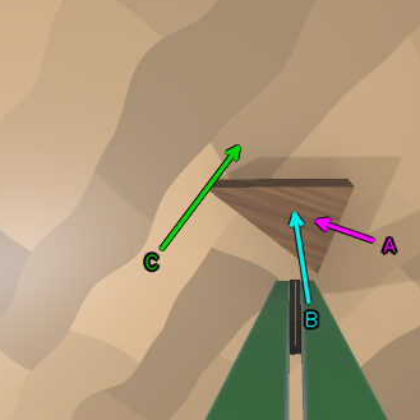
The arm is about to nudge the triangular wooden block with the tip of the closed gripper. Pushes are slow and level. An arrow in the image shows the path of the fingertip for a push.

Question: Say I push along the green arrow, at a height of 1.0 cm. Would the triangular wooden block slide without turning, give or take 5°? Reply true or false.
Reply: false
